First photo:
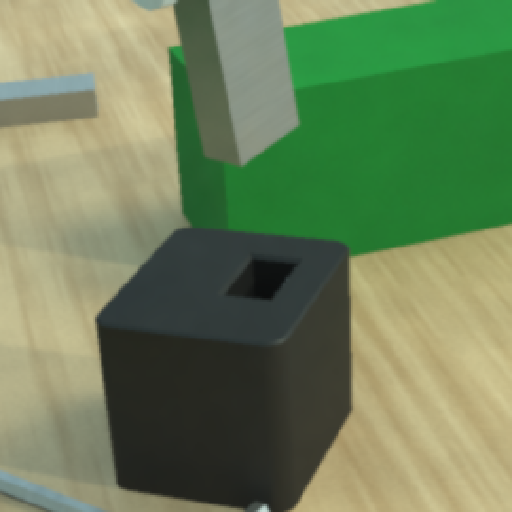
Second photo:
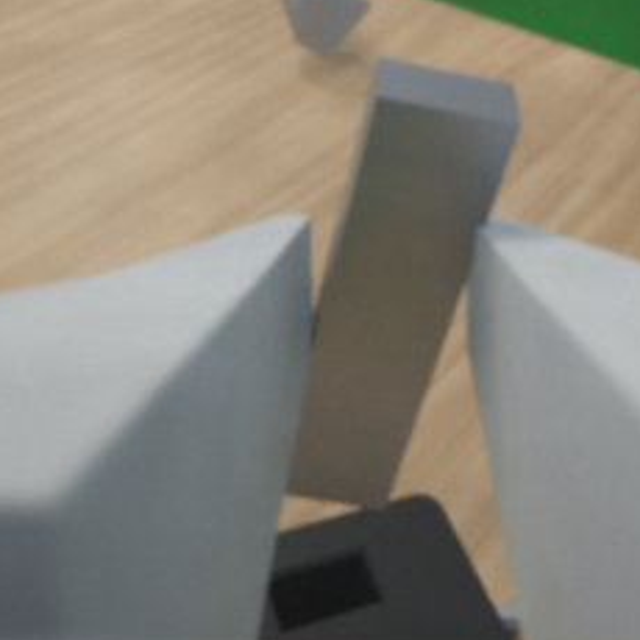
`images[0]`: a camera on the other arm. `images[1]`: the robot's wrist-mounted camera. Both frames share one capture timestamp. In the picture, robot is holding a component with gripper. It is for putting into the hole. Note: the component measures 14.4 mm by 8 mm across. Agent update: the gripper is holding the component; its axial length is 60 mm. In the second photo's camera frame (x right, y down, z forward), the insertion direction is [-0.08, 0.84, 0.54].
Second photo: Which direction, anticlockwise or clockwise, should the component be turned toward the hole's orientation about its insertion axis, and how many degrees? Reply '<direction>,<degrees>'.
anticlockwise,21.8
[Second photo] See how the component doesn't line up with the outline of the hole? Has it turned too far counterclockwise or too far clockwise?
clockwise
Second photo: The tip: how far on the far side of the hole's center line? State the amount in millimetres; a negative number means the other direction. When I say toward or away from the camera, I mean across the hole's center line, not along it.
-0.2
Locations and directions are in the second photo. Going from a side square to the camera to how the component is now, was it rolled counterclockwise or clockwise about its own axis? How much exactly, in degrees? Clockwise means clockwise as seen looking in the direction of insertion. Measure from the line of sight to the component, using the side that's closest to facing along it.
10.7 degrees counterclockwise
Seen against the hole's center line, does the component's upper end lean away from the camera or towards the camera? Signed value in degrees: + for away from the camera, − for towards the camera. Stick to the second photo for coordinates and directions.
-1.2
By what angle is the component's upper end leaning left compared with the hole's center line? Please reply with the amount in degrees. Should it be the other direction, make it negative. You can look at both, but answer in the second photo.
-8.6
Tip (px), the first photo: [251, 140]
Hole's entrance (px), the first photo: [260, 276]
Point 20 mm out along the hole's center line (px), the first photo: [254, 165]
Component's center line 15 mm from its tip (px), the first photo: [235, 53]
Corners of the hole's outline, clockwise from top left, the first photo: [252, 255], [297, 259], [269, 297], [222, 292]
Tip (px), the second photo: [331, 477]
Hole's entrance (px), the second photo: [324, 587]
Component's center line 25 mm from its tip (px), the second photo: [372, 342]
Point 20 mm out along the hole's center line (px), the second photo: [330, 496]
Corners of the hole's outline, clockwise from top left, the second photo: [266, 577], [362, 549], [382, 597], [283, 629]
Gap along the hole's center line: 24.1 mm
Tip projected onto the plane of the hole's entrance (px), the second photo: [324, 589]
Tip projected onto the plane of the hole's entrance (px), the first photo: [259, 275]
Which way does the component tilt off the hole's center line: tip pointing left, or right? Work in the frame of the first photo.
Right
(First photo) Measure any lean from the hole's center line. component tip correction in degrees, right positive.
-6.8
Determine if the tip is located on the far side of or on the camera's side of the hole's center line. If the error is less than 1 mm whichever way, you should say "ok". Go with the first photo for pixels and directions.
ok
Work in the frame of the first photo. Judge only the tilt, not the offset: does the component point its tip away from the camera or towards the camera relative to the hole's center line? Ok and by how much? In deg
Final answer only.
5.4 degrees away
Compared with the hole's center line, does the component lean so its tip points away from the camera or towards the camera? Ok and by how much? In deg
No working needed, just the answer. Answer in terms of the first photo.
5.4 degrees away
